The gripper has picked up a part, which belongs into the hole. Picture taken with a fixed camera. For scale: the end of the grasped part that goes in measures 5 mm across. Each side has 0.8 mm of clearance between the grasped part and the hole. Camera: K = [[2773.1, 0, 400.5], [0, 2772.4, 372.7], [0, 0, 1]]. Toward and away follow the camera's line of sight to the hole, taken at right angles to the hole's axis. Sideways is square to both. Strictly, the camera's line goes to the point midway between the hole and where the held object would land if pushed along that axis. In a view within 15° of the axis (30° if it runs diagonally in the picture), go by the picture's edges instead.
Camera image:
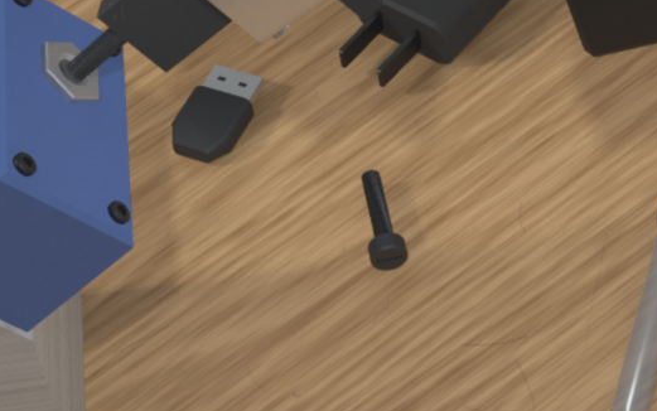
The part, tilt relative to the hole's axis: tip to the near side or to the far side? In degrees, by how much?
0 degrees
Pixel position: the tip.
(75, 71)
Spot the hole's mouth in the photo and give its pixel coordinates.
(73, 69)
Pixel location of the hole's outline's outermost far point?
(79, 63)
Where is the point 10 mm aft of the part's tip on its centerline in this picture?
(104, 46)
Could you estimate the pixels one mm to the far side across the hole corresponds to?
2.6
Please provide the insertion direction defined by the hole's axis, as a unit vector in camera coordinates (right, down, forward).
[-0.69, 0.49, 0.53]
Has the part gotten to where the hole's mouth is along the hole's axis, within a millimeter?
Yes
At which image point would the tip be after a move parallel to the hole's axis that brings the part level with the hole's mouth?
(75, 71)
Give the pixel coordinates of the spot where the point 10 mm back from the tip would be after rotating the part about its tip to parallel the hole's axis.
(104, 46)
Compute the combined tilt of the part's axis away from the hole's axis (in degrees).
0
